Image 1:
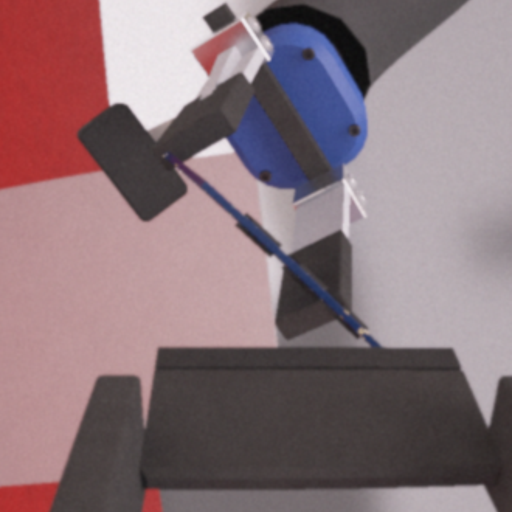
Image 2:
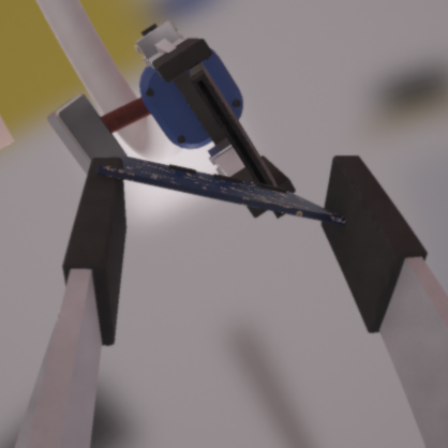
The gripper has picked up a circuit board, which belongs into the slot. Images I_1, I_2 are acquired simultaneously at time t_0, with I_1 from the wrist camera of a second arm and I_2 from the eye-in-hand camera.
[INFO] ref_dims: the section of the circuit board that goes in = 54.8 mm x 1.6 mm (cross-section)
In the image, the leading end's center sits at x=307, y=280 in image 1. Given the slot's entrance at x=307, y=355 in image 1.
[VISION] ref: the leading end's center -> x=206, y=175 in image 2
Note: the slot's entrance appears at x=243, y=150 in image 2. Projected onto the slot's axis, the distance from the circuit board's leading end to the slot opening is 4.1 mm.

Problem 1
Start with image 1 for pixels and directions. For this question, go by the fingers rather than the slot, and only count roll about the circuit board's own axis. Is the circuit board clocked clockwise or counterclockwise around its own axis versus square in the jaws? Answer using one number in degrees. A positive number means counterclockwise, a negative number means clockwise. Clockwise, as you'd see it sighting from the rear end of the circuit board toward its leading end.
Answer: -13

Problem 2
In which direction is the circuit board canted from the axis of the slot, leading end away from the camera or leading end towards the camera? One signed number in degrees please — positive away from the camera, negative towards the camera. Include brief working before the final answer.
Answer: Leading end at x=307, y=280
50 mm back along its center line: x=243, y=223
If it were straight, that would be at x=289, y=188
The difference has a component of 23.2 px away from the camera
At about 3.64 px/mm, that's 23.2 / 3.64 = 6.4 mm
Its rear end leans asin(6.4 / 50) = 7° that way, so its leading end points towards the camera
=> -7

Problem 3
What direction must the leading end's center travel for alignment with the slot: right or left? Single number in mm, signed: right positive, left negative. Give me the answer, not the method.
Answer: -2.5

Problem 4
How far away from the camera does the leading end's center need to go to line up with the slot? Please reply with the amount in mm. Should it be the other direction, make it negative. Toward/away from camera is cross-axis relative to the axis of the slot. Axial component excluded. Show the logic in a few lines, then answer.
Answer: Image 1: leading end at x=307, y=280, slot at x=307, y=355
Image 2: leading end at x=206, y=175, slot at x=243, y=150
Let g be the gap along the axis, d the offset away from image 1's camera, and s the offset to the right in image 1
s ≈ 2.5 mm
In image 1 it looks 14.1 mm out along the axis: 0.57 g - 0.82 d + 0.01 s = 14.1
In image 2 it looks -14.2 mm across the axis (right is positive): 1.0 d - 0.01 s = -14.2
Solving: g = 4.3 mm, d = -14.2 mm
=> 14.2

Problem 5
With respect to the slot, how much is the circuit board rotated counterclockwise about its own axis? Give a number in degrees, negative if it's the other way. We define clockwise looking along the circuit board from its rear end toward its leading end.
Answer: 45
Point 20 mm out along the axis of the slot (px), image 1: x=299, y=304
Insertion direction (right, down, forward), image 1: [0.00, 0.60, -0.80]
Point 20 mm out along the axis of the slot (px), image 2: x=250, y=171
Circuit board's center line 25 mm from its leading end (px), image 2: x=212, y=182
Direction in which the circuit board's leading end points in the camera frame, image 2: [0.01, -0.04, 1.00]
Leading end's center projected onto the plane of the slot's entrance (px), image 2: x=205, y=171
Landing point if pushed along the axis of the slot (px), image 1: x=309, y=290

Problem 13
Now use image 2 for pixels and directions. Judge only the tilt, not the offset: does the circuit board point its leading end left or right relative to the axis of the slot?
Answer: Left

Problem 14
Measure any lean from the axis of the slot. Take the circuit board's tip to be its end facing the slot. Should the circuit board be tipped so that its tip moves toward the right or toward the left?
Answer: Its tip should move toward the right.
